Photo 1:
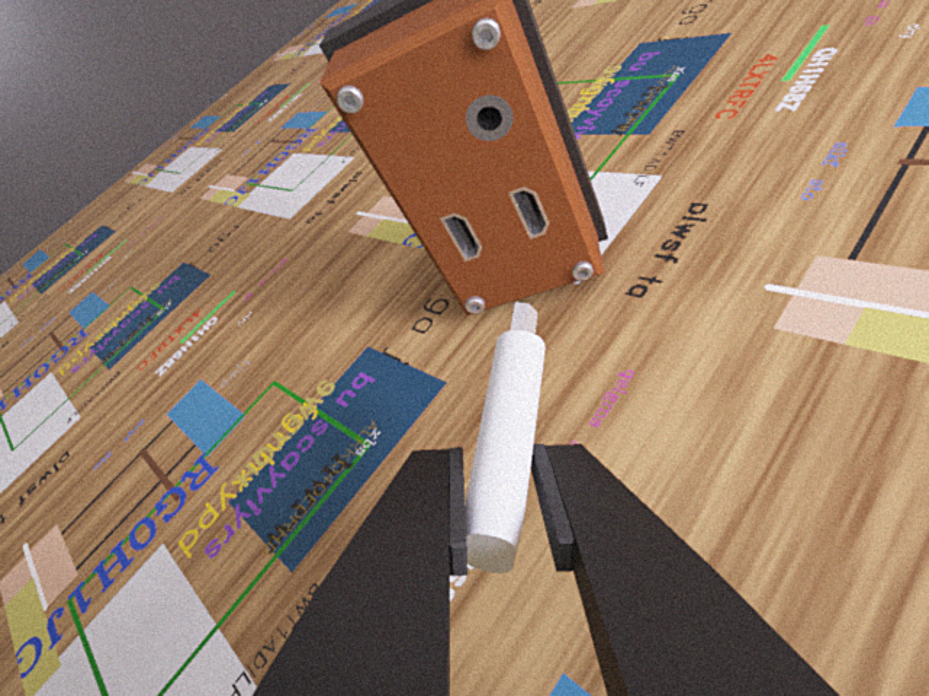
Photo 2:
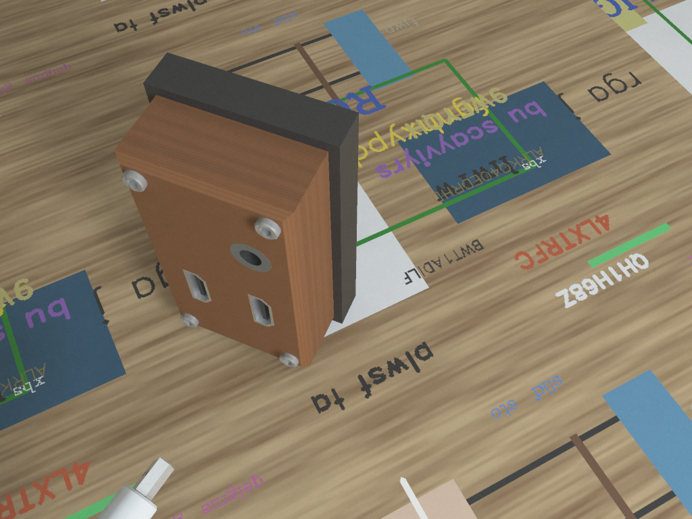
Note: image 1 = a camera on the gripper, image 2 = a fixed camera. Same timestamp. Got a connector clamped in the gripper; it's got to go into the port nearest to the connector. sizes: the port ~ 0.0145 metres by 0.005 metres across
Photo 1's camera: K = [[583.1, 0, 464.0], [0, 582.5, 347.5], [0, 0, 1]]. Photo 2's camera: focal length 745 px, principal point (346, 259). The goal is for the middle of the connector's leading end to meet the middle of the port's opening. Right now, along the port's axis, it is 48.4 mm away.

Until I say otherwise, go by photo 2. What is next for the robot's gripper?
Tilt the connector's rear end 8.7° right and 3.1° to the near side, pivoting on its tip. Twist it 24.0° counterclockwise, as seen from its rear end. Shift the connector 3.0 mm right and 5.2 mm to the far side. Then push it straight in.
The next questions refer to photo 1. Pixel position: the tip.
(524, 326)
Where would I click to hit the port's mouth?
(531, 212)
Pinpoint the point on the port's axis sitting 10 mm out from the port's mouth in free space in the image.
(532, 234)
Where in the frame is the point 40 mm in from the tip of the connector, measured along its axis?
(496, 506)
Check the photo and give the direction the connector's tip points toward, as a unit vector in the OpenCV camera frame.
[0.18, -0.77, 0.62]
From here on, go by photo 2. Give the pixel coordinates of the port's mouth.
(261, 312)
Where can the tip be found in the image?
(164, 464)
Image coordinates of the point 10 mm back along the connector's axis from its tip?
(137, 500)
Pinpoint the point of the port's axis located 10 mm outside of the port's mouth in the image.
(245, 342)
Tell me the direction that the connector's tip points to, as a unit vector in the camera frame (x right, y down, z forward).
[0.53, -0.72, 0.44]
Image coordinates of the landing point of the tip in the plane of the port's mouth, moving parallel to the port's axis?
(255, 300)
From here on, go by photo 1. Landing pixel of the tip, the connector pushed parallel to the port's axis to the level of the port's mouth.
(518, 196)
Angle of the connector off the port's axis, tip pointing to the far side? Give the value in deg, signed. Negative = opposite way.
-3.0
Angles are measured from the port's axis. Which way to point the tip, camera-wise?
Away from the camera.
